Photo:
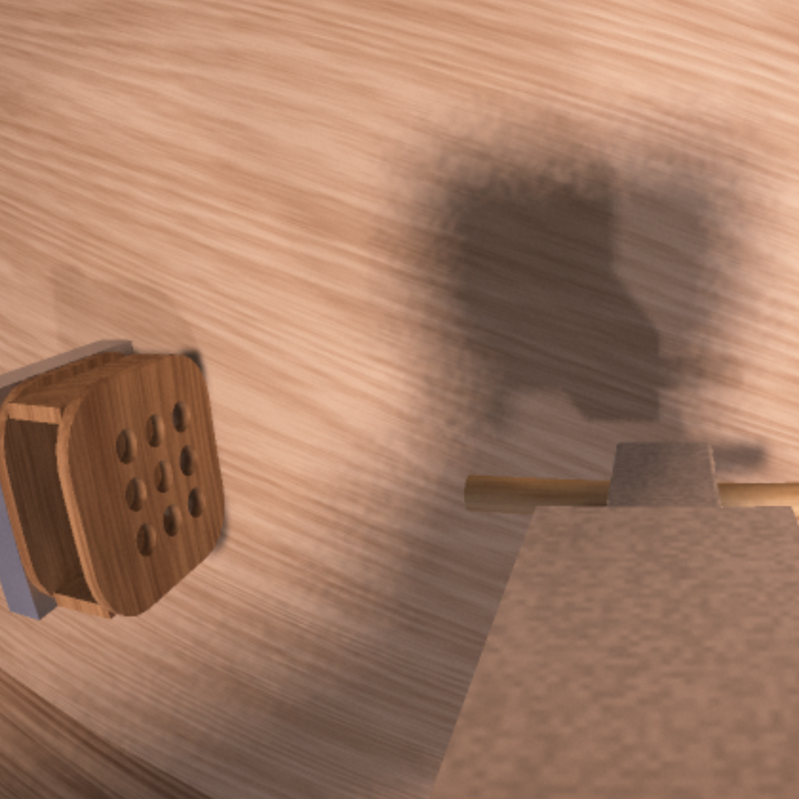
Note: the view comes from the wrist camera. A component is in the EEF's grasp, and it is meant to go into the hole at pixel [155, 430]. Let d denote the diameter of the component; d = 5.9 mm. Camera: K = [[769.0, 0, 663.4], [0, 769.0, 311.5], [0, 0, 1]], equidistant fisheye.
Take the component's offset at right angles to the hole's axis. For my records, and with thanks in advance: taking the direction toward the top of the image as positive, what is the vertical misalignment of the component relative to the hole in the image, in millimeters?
-7.1 mm

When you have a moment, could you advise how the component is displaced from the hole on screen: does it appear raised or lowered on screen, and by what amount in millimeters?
Lowered, 7.1 mm

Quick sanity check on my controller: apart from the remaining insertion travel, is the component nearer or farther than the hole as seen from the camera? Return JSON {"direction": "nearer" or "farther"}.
{"direction": "nearer"}
